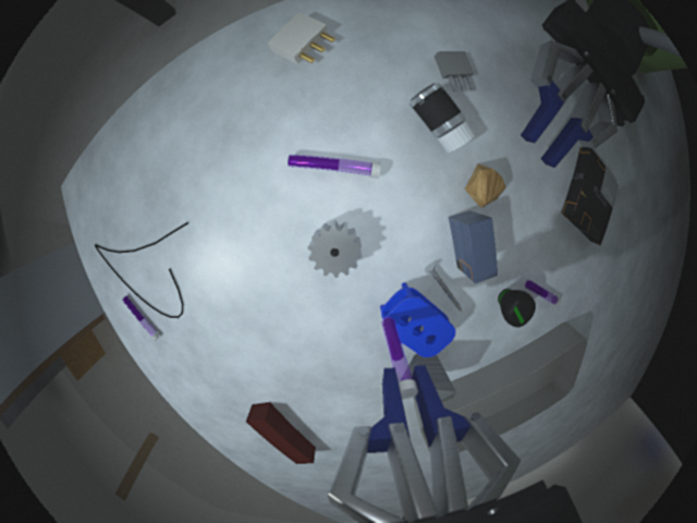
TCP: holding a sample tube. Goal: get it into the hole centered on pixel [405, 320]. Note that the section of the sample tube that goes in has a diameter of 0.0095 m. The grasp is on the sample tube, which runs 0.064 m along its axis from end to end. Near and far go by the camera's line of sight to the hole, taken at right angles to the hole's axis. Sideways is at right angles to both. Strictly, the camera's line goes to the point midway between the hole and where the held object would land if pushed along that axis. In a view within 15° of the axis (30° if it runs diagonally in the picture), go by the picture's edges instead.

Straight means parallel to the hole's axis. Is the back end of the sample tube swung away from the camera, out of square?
Yes

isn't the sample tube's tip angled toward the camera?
yes

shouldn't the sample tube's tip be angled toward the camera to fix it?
no

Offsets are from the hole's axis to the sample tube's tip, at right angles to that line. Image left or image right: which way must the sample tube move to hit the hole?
Image right

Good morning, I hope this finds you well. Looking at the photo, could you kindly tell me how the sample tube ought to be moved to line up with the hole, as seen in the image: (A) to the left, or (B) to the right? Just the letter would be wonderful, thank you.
B

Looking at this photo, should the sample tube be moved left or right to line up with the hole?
It should be moved right.

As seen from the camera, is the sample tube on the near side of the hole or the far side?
near

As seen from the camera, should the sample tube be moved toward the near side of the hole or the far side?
far

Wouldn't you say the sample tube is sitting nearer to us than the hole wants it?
Yes
